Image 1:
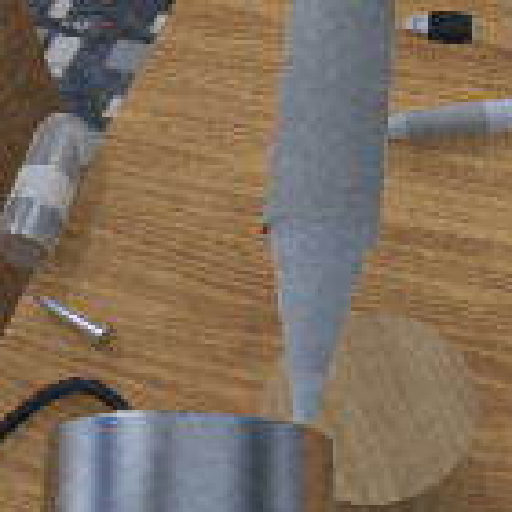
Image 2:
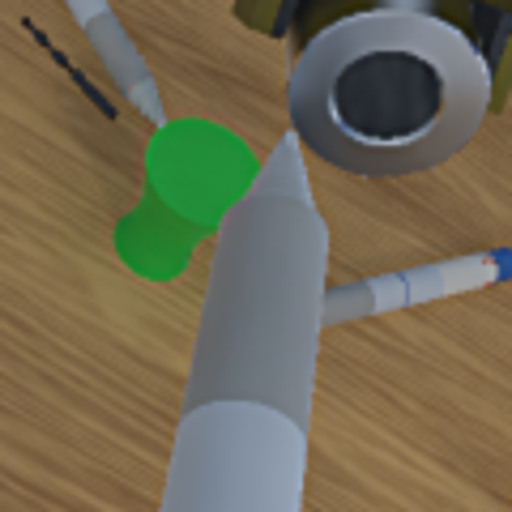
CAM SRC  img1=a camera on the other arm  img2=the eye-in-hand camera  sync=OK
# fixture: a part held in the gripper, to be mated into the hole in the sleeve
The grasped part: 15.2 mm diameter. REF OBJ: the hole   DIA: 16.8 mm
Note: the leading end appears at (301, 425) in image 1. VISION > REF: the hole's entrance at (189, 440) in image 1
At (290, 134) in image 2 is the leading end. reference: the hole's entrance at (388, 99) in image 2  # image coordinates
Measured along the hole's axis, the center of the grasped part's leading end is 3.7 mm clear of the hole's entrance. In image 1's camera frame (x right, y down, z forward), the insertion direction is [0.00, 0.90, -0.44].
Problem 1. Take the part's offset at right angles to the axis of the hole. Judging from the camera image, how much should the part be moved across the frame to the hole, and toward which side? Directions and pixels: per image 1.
12.8 mm toward the left
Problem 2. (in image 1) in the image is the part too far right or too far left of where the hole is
too far right
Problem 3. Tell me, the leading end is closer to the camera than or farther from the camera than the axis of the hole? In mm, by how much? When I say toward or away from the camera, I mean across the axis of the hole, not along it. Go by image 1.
8.8 mm farther
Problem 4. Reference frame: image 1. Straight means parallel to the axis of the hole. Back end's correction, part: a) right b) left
b
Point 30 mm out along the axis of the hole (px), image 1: (197, 192)
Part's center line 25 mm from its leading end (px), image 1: (320, 232)
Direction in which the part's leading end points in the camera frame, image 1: [-0.10, 0.89, -0.44]
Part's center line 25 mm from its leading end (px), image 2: (273, 238)
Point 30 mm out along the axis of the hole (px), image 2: (401, 228)
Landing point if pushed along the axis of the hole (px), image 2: (290, 120)
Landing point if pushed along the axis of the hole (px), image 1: (301, 455)
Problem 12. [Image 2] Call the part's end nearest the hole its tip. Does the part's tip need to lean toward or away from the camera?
It needs to lean toward the camera.
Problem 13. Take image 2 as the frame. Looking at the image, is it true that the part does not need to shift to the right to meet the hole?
No
